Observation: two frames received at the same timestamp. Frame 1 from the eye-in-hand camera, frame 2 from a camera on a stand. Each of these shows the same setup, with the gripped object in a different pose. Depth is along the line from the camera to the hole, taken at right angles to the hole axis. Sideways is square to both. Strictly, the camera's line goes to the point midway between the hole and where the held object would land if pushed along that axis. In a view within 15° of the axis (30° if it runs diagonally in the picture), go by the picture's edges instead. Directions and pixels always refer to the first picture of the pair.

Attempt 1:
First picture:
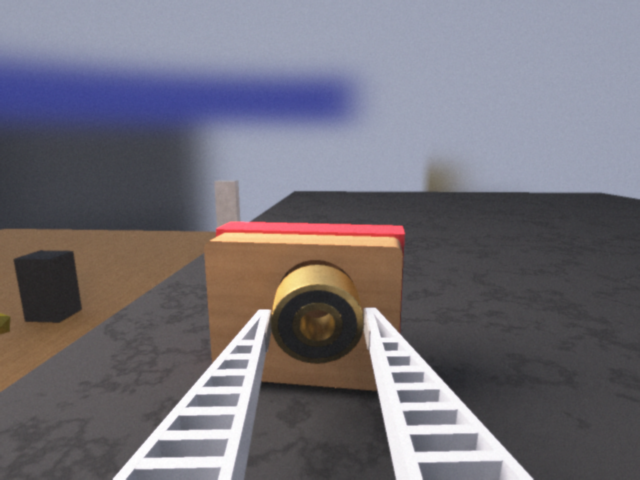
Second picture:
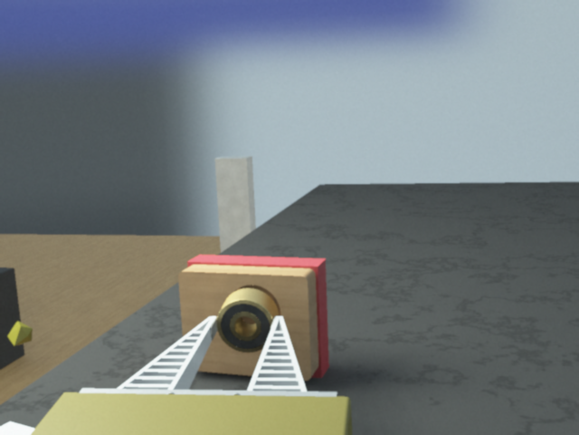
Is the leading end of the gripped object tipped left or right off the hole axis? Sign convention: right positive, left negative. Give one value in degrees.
-11

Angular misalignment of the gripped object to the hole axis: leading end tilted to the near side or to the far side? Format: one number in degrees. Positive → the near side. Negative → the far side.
4

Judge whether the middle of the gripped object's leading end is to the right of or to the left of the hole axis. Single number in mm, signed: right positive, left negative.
0.8

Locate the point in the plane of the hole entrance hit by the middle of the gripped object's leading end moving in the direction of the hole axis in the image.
x=320, y=295

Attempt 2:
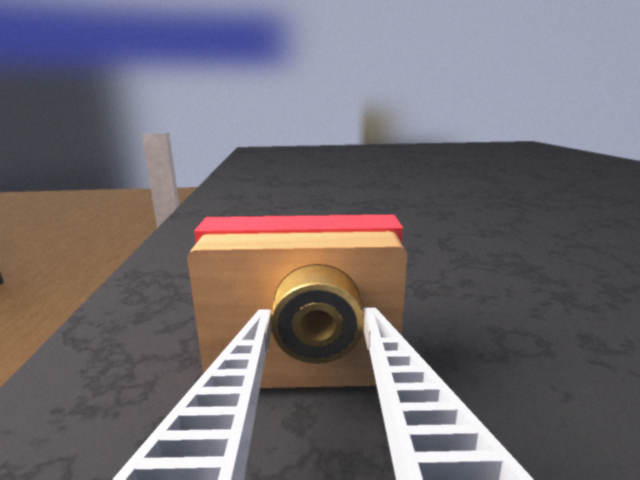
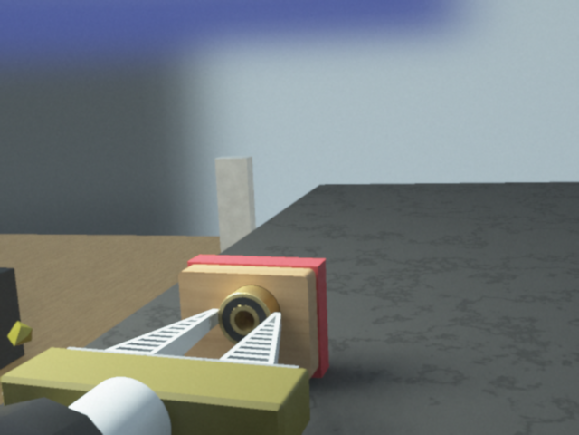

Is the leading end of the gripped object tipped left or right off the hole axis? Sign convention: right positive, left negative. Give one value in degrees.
0

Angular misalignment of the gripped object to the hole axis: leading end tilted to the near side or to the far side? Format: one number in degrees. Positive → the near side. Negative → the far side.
0

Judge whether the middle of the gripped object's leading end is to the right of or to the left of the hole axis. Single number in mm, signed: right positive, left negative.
0.0

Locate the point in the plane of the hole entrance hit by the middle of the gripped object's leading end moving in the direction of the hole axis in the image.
x=317, y=303
